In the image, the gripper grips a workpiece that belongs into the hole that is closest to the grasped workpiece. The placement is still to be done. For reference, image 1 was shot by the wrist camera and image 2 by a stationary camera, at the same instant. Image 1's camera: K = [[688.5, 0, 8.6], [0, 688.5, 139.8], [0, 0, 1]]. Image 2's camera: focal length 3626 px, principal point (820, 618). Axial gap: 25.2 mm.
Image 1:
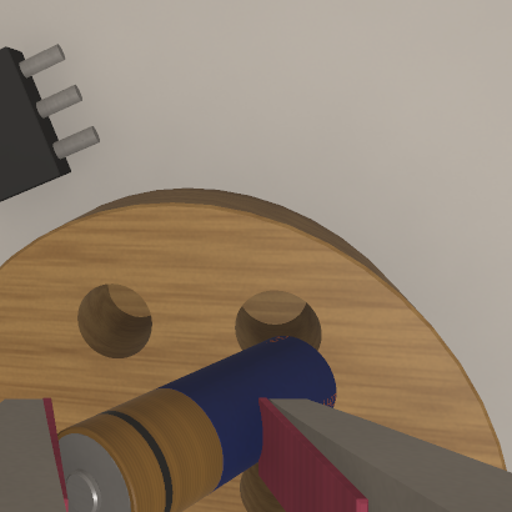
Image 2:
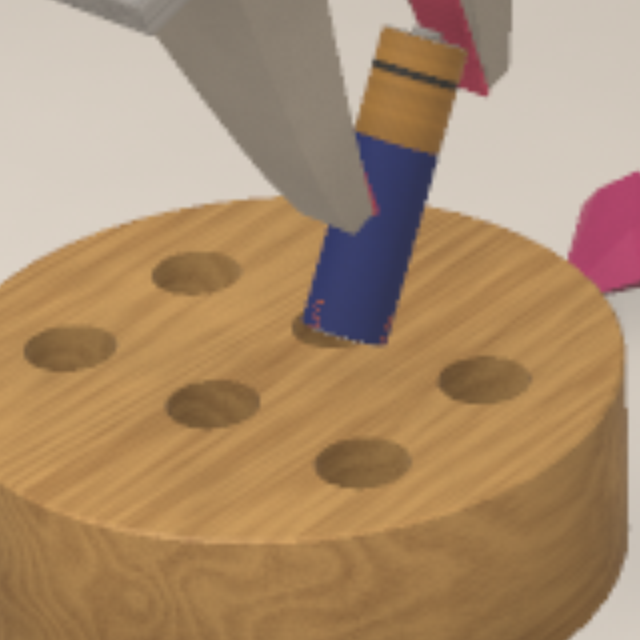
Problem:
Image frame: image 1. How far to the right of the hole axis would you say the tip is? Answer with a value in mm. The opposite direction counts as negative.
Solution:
1
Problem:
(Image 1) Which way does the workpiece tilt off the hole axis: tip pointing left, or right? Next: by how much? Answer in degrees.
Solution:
Right, 30.0°
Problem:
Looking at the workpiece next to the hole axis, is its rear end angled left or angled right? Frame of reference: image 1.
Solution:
Left
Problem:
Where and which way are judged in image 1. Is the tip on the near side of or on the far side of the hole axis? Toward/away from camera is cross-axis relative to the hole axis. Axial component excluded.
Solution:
Far side
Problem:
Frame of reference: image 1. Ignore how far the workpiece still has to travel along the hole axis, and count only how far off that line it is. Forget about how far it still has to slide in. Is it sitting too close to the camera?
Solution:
No
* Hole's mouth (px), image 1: (277, 330)
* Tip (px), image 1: (294, 378)
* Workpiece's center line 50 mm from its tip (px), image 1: (87, 490)
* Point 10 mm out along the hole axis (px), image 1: (279, 345)
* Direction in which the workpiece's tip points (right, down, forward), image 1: [0.76, -0.04, 0.65]
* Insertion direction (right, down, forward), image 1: [0.33, -0.02, 0.94]
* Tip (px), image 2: (343, 334)
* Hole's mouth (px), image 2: (362, 462)
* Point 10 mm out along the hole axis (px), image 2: (359, 411)
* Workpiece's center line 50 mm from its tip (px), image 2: (425, 36)
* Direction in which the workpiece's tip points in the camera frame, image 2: [-0.28, 0.95, 0.14]
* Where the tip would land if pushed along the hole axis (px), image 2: (352, 465)
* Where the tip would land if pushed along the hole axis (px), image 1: (286, 335)
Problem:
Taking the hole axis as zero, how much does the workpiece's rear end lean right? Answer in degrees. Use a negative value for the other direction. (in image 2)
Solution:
19.0
